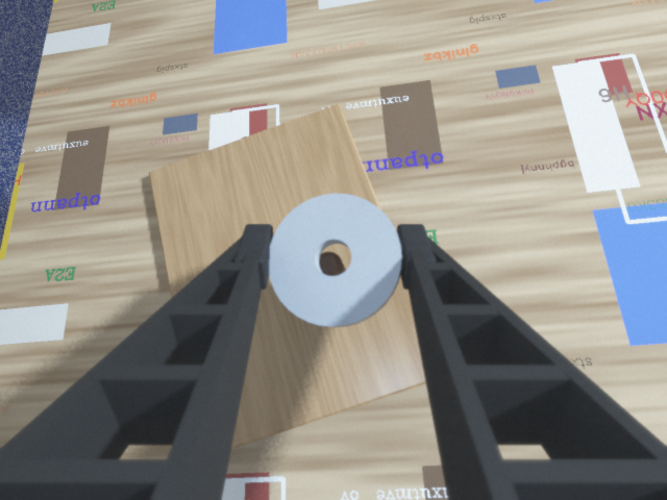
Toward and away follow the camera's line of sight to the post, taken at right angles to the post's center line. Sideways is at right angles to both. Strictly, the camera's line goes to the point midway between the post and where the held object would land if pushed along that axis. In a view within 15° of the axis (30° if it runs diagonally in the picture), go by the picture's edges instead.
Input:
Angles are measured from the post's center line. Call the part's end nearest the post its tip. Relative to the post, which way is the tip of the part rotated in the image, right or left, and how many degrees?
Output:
Right, 5 degrees
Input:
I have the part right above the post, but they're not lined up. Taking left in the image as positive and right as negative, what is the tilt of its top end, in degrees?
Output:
5°
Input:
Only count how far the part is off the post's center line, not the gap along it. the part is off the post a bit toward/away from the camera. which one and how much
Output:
toward, 2.6 mm
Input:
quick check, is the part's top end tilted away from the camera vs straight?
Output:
no
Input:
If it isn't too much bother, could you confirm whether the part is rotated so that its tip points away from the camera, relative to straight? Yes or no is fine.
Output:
Yes
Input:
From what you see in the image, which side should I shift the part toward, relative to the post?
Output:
The left
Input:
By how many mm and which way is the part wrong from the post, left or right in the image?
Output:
3.0 mm right
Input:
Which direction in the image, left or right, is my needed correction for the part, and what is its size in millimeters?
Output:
Left, 3.0 mm
